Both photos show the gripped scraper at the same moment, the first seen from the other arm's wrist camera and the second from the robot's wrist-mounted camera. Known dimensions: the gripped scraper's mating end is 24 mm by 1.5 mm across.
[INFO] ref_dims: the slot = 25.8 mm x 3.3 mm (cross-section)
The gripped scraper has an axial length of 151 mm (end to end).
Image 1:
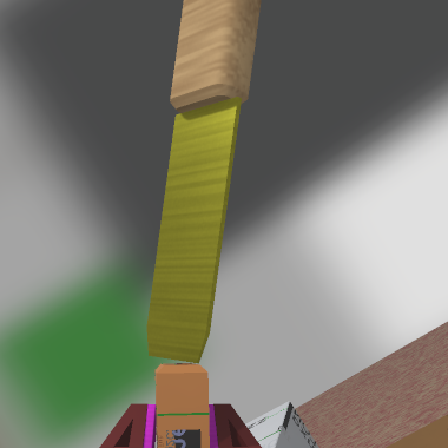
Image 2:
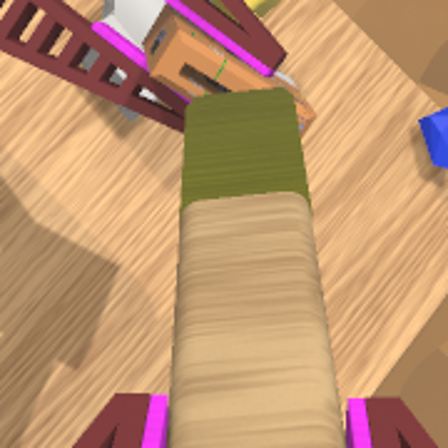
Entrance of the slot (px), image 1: (181, 364)
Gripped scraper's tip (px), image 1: (172, 359)
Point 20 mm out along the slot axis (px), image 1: (180, 289)
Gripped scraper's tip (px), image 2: (239, 92)
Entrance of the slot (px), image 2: (229, 97)
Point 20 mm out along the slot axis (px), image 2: (239, 118)
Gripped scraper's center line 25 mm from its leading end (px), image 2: (241, 132)
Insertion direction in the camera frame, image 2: [-0.11, -0.36, 0.93]
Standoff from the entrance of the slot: 1.3 mm
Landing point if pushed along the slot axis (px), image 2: (239, 91)
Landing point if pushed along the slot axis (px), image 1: (172, 364)
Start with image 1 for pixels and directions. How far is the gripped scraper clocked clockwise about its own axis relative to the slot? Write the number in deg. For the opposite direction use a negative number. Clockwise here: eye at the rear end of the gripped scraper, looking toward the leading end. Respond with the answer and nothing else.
-39
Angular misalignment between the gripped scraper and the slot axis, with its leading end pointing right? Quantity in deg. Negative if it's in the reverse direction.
-9
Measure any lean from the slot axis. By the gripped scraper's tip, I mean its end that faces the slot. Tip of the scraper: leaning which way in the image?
Left
